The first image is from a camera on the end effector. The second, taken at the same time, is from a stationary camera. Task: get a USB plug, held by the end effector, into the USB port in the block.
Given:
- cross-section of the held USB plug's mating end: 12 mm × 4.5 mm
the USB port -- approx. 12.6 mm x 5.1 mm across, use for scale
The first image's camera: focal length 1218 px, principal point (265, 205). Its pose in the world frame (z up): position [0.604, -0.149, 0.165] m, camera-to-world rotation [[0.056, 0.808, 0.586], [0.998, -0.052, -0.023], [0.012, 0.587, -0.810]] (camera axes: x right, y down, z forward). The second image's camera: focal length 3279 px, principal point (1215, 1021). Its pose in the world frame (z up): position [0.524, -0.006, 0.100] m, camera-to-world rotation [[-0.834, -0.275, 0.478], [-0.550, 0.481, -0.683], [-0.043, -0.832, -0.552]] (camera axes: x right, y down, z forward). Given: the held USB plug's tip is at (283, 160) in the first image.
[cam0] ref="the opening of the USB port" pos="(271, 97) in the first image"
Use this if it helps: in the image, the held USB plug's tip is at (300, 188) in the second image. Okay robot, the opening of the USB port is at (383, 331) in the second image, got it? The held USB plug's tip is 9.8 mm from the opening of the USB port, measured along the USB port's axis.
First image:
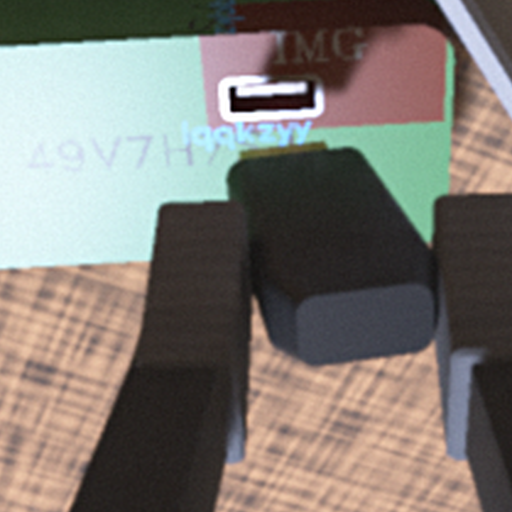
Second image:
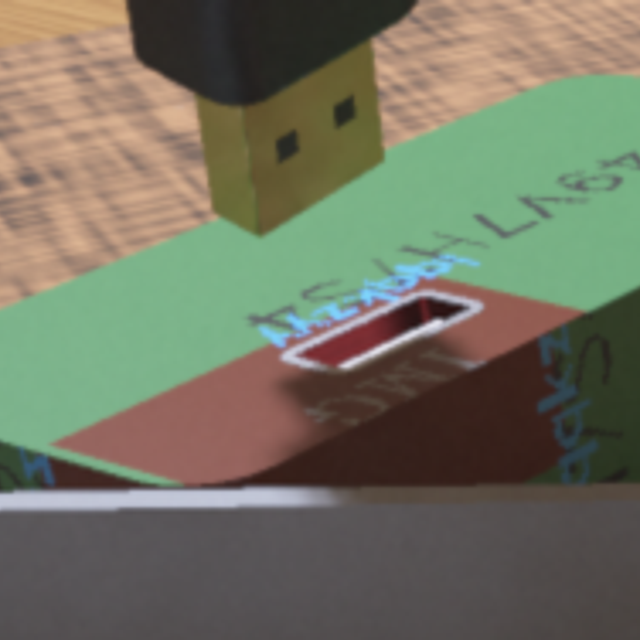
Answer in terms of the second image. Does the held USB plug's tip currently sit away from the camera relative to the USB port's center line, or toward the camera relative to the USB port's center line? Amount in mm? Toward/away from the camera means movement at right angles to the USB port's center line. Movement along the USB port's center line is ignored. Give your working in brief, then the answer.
The second image: tip at (300, 188), USB port at (383, 331)
The first image: tip at (283, 160), USB port at (271, 97)
Let g be the gap along the axis, d the offset away from the second image's camera, and s the offset to the right in the second image
s ≈ -3.6 mm
In the second image it looks 10.1 mm out along the axis: 0.94 g + 0.35 d = 10.1
In the first image it looks 1.3 mm across the axis (right is positive): -0.63 d - 0.78 s = 1.3
Solving: g = 9.9 mm, d = 2.4 mm
Final answer: Away, 2.4 mm

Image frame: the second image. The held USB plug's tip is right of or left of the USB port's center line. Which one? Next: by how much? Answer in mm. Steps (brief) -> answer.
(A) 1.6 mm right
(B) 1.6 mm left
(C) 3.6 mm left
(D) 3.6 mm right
Tip at (300, 188), USB port at (383, 331)
Gap along the axis ≈ 9.8 mm
Pushed straight in, it lands at (328, 326)
Its miss has a component of 53.7 px left
Scale that way ≈ 14.85 px/mm
Offset = 53.7 / 14.85 = 3.6 mm
Final answer: C

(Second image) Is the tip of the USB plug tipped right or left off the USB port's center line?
Left

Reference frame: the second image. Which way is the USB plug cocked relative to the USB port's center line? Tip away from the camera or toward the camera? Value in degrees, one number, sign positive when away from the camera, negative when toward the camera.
17
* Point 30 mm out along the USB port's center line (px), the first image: (275, 224)
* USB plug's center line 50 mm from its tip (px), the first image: (360, 315)
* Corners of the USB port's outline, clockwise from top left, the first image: (225, 84), (315, 79), (316, 110), (228, 115)
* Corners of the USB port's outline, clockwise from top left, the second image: (289, 356), (422, 295), (475, 307), (343, 370)
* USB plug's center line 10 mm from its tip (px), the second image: (283, 58)
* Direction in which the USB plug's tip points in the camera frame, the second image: [-0.10, 0.65, 0.75]
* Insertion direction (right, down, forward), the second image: [0.04, 0.83, 0.55]
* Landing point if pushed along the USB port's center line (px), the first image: (281, 122)

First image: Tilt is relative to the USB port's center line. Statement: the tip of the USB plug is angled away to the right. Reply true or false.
false

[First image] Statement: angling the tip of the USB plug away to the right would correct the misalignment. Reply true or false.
true
